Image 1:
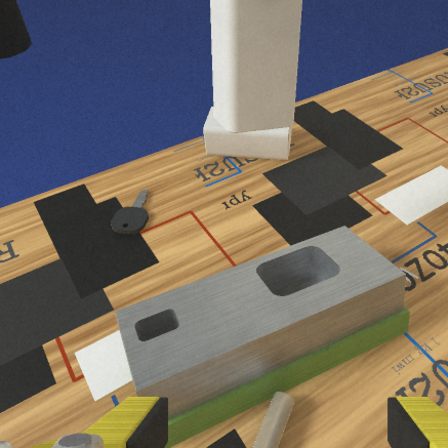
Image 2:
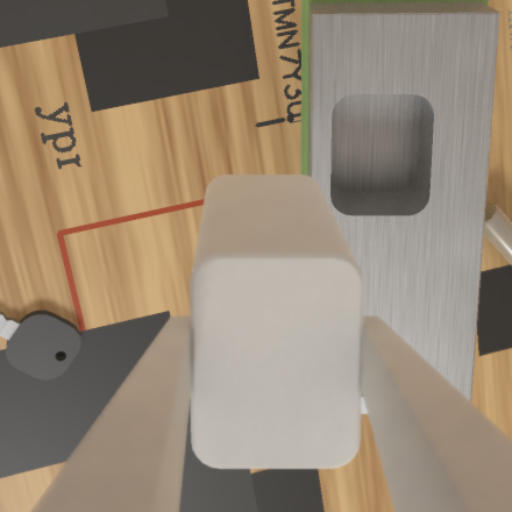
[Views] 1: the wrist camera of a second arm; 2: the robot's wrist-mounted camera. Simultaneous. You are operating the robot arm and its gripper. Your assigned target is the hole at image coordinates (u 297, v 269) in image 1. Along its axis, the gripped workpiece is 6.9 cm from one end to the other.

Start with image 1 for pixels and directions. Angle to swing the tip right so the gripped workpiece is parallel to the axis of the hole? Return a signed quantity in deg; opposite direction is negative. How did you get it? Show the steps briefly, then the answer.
Tip at (253, 121)
50 mm back along its center line: (255, 15)
If it were straight, that would be at (239, 16)
The difference has a component of 16.1 px right
At about 2.16 px/mm, that's 16.1 / 2.16 = 7.5 mm
Its tail end leans asin(7.5 / 50) = 9° that way, so its tip points left
=> +9
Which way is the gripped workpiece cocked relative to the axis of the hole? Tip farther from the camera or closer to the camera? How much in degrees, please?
0°
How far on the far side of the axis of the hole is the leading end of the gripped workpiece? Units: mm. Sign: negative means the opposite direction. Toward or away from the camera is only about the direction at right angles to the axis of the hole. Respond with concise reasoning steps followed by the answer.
Image 1: tip at (253, 121), hole at (297, 269)
Image 2: tip at (263, 248), hole at (381, 156)
Let g be the gap along the axis, d the offset away from image 1's camera, and s the offset to the right in image 1
s ≈ -14.5 mm
In image 1 it looks 79.5 mm out along the axis: 0.79 g + 0.62 d + 0.02 s = 79.5
In image 2 it looks 11.3 mm out along the axis: 0.32 g - 0.66 d - 0.68 s = 11.3
Solving: g = 74.4 mm, d = 33.9 mm
=> +33.9
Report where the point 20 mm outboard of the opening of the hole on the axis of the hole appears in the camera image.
(294, 239)
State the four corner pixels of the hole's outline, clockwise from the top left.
(252, 267), (315, 243), (345, 271), (277, 299)
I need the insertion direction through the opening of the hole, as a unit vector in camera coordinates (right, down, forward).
[0.10, 0.82, 0.56]
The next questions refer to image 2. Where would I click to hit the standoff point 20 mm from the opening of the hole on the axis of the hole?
(388, 176)
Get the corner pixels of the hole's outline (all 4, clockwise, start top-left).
(332, 94), (435, 94), (428, 216), (330, 215)
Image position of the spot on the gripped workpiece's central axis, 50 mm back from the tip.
(271, 322)
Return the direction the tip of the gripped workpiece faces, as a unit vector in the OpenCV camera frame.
[0.00, -0.15, 0.99]
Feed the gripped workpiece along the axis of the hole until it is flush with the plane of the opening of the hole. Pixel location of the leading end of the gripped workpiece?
(268, 156)
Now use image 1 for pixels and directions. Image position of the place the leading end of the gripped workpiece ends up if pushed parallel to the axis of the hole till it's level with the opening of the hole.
(269, 238)
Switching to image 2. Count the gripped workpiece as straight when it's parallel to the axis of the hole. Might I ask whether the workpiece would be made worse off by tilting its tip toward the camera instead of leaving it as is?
No
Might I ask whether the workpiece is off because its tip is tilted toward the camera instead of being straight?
No
